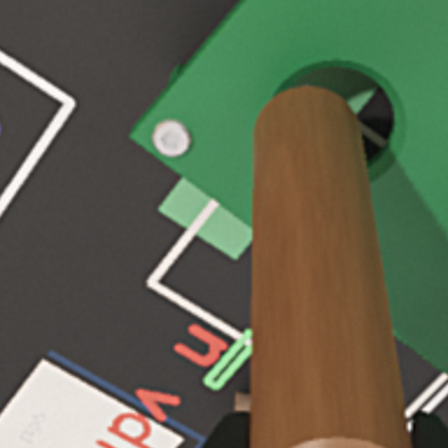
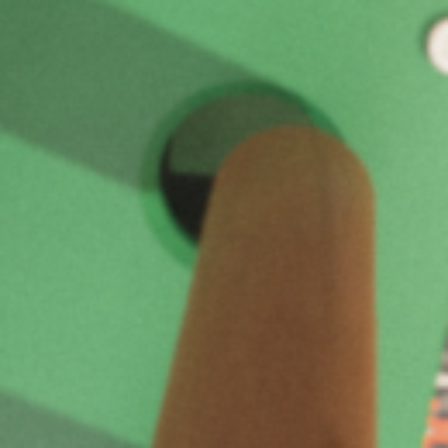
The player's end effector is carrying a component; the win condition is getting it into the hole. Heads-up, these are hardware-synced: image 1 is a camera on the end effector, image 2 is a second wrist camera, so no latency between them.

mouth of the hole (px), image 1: (335, 127)
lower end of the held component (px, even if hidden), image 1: (306, 132)
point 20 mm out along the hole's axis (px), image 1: (336, 179)
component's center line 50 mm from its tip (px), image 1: (318, 287)
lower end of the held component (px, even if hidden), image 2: (294, 198)
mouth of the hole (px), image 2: (247, 185)
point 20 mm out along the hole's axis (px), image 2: (243, 242)
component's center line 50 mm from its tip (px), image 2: (272, 385)
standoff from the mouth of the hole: 7.0 mm
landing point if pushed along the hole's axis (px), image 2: (294, 180)
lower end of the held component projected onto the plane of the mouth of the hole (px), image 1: (307, 115)
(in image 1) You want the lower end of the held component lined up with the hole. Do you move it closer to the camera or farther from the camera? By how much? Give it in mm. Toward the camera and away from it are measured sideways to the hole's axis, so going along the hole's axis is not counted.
farther, 2.3 mm
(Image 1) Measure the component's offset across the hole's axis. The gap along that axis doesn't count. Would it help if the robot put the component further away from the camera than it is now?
Yes
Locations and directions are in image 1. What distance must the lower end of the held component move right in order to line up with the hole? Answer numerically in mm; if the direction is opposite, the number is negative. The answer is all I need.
5.0
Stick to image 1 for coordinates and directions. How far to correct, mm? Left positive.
-5.0 mm
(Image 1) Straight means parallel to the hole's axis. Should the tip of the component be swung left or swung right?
It should be swung right.
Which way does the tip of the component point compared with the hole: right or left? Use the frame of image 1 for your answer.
Left
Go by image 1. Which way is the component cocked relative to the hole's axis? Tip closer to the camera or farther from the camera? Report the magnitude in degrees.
0 degrees
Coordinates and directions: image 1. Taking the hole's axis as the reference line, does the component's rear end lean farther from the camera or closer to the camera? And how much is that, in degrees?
0 degrees
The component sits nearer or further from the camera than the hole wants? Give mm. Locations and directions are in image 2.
Nearer, 0.9 mm.
